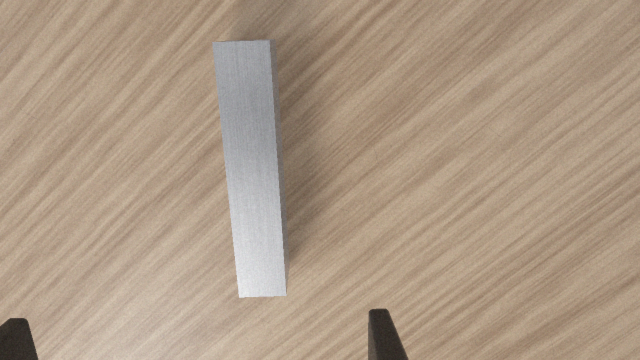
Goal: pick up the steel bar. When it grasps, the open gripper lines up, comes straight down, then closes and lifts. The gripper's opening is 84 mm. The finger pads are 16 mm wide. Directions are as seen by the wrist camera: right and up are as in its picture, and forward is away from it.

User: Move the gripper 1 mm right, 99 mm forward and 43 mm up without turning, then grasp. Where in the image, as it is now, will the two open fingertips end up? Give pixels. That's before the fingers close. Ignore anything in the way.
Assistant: [169, 177] and [346, 172]

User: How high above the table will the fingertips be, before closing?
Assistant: 25 mm

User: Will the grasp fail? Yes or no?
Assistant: No

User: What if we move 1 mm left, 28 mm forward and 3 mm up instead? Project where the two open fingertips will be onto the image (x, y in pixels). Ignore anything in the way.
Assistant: [87, 302] and [354, 295]

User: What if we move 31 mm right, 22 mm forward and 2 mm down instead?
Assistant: [183, 324] and [461, 317]

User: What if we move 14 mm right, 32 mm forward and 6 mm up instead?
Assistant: [141, 288] and [401, 281]
